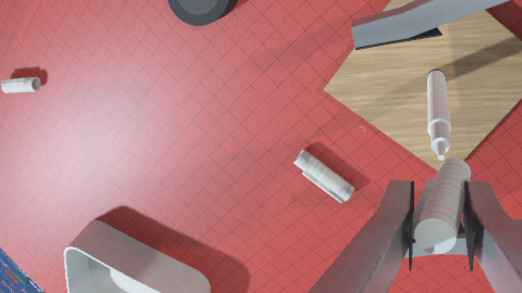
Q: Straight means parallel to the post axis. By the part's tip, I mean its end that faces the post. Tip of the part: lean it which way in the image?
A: Left

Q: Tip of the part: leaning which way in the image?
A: Right

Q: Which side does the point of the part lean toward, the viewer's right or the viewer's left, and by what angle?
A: The viewer's right, 9.7°

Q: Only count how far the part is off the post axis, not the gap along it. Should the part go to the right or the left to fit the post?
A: It should go to the left.

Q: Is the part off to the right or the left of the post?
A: It's off to the right.

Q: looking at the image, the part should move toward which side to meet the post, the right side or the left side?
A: the left side

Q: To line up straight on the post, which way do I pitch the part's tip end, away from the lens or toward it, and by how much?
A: Toward the lens, 6.2°

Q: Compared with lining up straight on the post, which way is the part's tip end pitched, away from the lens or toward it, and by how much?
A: Away from the lens, 6.2°
